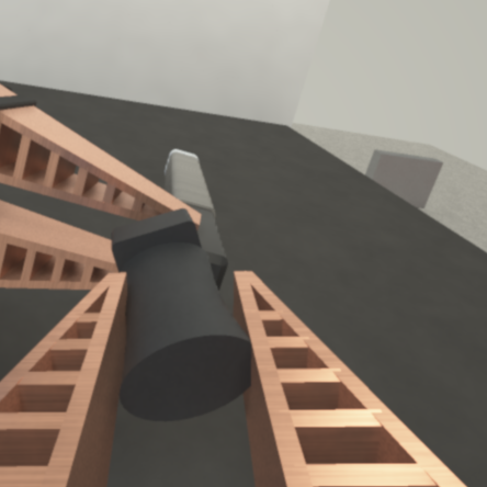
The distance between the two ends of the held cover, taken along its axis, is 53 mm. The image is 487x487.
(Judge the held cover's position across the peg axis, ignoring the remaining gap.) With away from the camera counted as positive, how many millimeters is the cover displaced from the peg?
-7.9 mm
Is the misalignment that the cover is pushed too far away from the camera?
No
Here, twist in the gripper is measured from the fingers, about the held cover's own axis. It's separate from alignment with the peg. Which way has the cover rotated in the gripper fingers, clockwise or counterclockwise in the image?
Counterclockwise
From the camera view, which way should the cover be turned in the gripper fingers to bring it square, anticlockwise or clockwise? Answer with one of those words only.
clockwise
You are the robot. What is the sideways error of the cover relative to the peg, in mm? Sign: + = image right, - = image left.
-9.2 mm
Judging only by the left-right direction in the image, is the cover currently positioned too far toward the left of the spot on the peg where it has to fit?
Yes
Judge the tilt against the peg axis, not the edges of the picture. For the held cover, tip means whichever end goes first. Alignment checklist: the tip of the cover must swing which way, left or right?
right
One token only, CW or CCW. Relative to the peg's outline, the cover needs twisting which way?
CW
